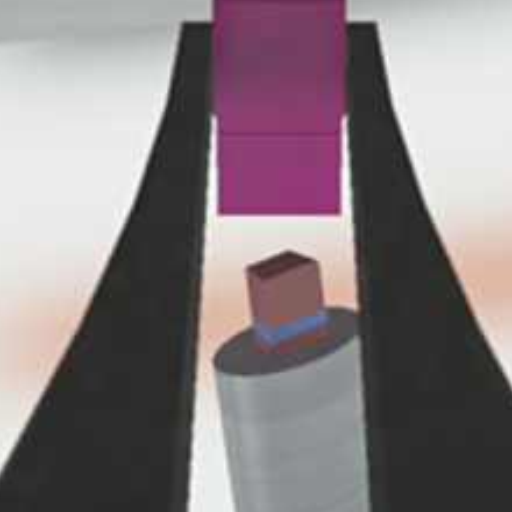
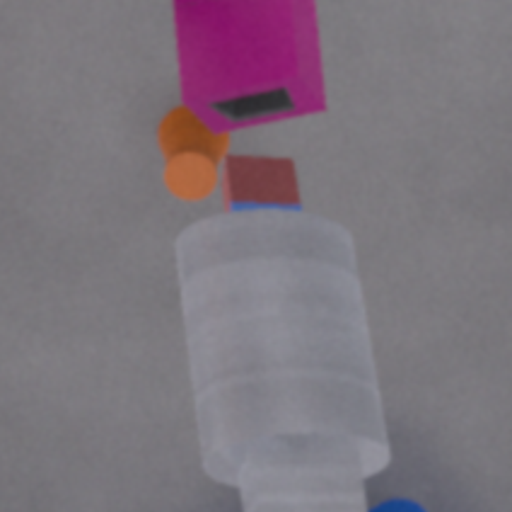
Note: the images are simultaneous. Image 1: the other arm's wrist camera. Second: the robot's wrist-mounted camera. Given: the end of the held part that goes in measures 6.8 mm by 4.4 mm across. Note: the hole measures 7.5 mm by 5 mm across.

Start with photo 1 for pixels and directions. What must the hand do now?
Tilt the held part's back end 7 deg left and 14 deg farther from the camera, pivoting on its tip. Turn it 35 deg counterclockwise, as seen from its back end. Move the held part 0.27 cm farther from the camera. Then slide it straight in.
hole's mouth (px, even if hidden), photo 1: [279, 187]
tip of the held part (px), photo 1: [279, 263]
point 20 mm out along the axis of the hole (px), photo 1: [279, 340]
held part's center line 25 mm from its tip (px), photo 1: [307, 480]
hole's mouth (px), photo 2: [255, 106]
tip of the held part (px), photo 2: [253, 169]
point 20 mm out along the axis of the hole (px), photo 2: [275, 302]
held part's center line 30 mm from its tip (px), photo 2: [295, 444]
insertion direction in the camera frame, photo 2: [-0.10, -0.98, 0.16]
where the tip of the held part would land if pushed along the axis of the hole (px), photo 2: [246, 96]
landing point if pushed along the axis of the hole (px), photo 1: [279, 203]
